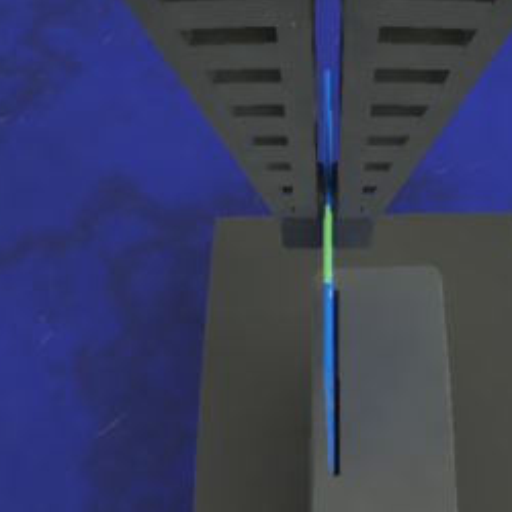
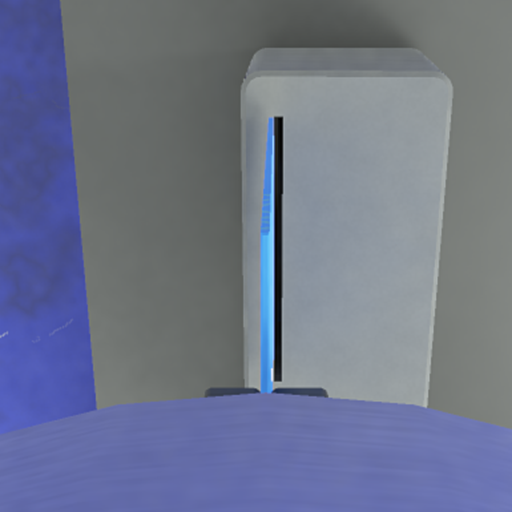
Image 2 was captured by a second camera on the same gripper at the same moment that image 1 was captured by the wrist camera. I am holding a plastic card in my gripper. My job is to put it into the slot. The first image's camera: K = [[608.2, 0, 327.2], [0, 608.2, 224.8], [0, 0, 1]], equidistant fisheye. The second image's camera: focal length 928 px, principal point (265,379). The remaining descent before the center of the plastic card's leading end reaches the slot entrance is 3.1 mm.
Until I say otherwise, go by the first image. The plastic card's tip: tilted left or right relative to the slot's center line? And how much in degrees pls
1° left
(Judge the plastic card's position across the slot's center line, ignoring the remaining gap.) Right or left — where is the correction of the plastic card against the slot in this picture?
Right
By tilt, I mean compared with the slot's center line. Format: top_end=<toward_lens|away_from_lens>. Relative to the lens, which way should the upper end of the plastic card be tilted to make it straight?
top_end=toward_lens
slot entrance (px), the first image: (336,379)
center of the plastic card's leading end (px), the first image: (331,374)
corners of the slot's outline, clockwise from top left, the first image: (332,292), (338,292), (340,474), (333,474)
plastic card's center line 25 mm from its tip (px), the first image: (330,342)
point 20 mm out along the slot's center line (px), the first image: (334,358)
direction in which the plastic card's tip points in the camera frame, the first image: [0.01, 0.53, 0.85]
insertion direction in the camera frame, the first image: [0.03, 0.49, 0.87]
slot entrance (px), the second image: (278,257)
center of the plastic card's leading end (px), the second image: (270,259)
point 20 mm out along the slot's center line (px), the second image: (275,292)
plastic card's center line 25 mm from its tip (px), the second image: (269,300)
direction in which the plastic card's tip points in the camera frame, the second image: [0.01, -0.39, 0.92]
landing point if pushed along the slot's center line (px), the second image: (271,254)
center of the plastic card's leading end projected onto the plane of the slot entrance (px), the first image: (331,377)
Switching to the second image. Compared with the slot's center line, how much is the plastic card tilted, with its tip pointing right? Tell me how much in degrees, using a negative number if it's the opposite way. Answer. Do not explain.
-1
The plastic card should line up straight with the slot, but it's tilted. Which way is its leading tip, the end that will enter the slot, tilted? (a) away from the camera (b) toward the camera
a
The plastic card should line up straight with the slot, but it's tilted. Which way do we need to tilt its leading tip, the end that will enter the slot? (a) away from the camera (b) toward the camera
b
